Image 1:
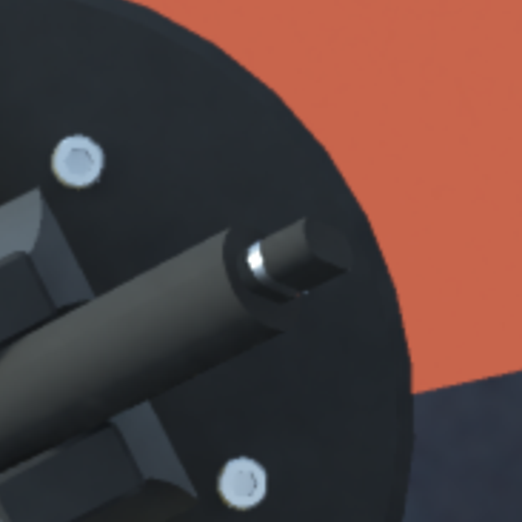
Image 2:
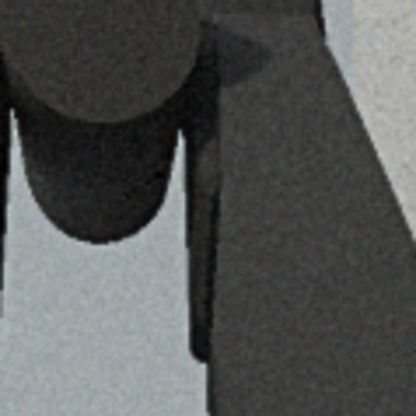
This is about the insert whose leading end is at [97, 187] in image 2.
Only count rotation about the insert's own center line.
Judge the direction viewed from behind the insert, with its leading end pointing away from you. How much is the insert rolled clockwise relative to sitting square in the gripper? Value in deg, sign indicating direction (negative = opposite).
-32
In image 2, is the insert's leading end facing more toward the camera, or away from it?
Away
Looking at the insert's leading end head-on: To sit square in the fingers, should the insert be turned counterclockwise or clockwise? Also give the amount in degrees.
32° counterclockwise
